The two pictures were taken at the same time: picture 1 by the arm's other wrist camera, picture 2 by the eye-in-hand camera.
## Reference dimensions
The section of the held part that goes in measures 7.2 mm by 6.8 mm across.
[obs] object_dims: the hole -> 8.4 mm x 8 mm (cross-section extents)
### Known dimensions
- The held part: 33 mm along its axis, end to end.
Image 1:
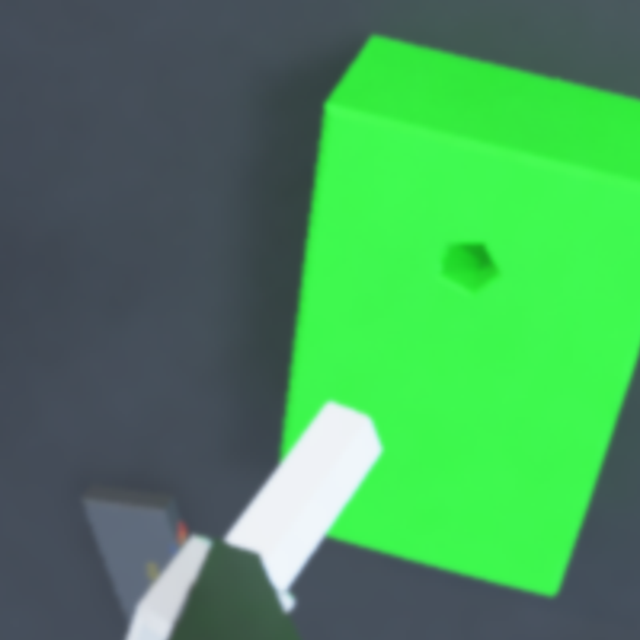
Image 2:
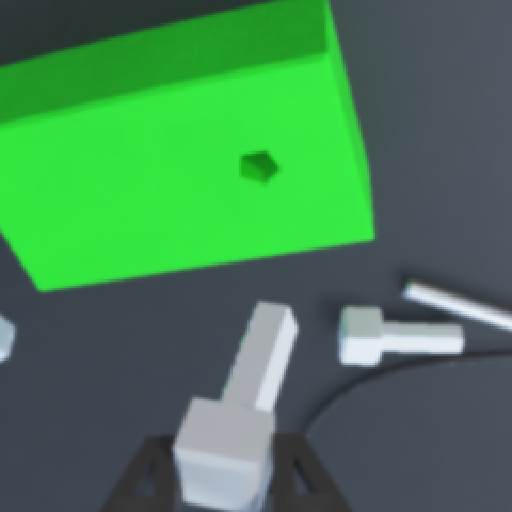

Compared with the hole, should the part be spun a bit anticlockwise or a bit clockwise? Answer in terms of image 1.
anticlockwise
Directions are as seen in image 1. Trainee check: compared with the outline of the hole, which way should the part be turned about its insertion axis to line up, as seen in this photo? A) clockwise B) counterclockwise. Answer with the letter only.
B
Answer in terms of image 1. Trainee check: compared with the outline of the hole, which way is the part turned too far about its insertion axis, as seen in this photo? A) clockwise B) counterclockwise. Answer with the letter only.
A
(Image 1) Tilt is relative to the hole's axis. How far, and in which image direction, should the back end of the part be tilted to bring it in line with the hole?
10° to the right
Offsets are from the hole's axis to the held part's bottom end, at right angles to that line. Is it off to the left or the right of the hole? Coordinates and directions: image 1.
left
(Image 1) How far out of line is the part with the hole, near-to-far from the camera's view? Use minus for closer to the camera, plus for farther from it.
-4.9 mm
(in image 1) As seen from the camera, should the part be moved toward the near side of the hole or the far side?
far
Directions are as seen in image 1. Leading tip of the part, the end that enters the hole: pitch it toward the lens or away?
Away
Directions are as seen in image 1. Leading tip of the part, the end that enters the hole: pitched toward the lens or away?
Toward the lens
